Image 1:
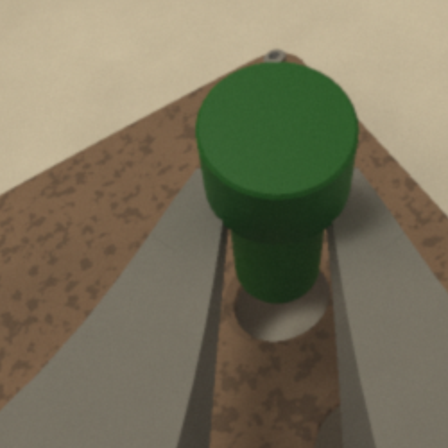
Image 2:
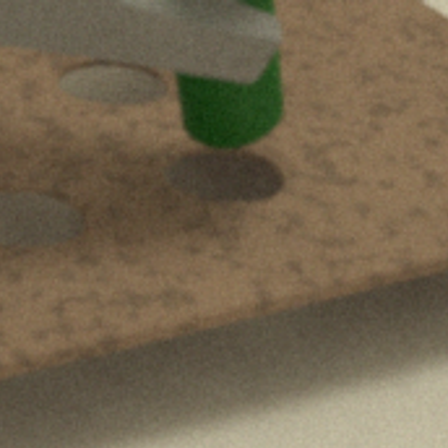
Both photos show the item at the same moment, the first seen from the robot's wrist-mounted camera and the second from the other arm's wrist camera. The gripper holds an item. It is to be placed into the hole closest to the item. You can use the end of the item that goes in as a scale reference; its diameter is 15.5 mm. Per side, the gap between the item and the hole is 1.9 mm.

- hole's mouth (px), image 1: x=279, y=294
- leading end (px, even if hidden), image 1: x=277, y=266
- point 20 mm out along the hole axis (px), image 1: x=249, y=229
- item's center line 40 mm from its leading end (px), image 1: x=277, y=155
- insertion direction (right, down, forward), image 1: [0.30, 0.69, 0.66]
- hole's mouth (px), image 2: x=225, y=167
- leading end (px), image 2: x=233, y=120
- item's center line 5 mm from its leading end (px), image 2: x=230, y=94
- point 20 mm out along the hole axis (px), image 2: x=243, y=43
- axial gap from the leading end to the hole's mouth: 9 mm
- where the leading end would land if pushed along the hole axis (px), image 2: x=226, y=172
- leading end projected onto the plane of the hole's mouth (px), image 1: x=289, y=293

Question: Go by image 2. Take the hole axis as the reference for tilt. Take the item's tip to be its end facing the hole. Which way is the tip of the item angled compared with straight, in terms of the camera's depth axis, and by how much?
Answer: Away from the camera, 18°

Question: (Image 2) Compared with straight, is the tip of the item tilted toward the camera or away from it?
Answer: The tip is tilted 18° away from the camera.

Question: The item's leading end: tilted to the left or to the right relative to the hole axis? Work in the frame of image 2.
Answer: right

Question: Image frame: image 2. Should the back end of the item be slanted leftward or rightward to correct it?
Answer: It should be slanted rightward.

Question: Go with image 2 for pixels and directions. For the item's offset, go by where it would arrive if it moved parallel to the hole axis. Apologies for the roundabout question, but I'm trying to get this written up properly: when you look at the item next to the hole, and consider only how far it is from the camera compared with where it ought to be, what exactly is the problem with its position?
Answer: It's too close to the camera

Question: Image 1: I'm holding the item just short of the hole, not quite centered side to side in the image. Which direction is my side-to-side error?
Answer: Rightward.

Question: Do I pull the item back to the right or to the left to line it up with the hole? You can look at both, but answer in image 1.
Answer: left

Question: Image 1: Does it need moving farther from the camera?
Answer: Yes.

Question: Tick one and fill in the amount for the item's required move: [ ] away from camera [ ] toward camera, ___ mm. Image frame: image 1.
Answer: Away from camera, 1 mm

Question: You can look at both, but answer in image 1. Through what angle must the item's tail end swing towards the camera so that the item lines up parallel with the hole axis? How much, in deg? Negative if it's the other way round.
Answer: -20

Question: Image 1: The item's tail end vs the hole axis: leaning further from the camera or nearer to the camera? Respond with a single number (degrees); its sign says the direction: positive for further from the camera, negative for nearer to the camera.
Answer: -20
